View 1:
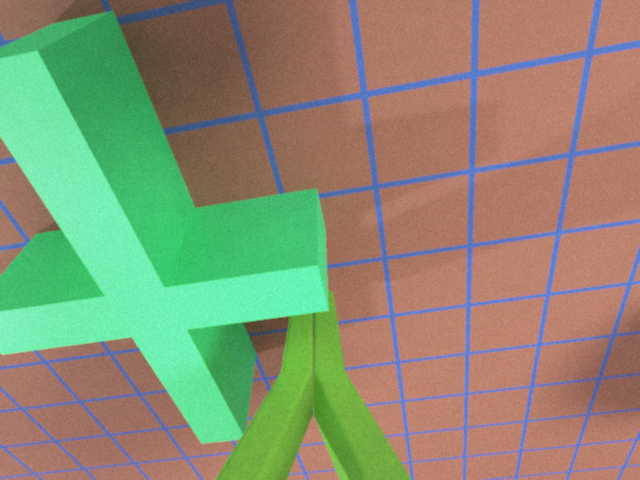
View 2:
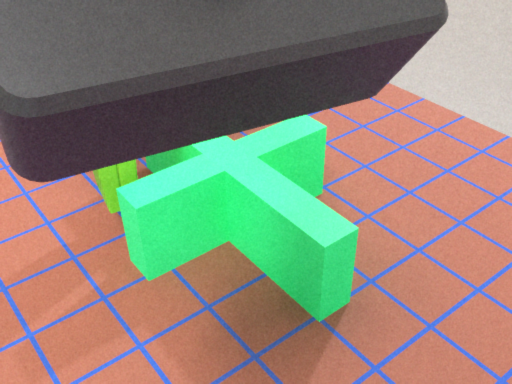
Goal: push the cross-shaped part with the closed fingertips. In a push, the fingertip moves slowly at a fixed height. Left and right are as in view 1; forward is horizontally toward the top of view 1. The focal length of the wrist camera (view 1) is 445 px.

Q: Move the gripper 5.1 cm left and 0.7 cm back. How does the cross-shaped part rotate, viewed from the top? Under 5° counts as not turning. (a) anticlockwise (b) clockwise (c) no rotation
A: b
